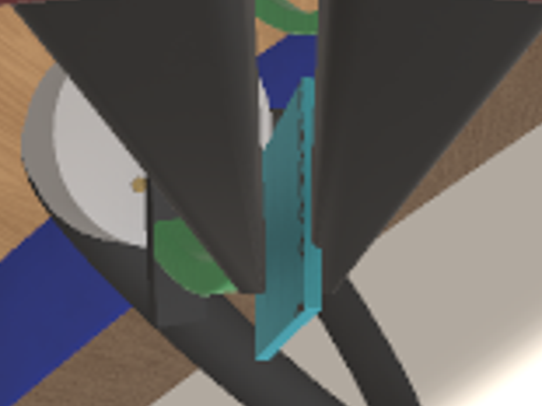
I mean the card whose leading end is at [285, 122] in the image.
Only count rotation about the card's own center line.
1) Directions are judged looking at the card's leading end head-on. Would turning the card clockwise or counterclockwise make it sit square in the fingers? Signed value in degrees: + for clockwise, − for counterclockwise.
16
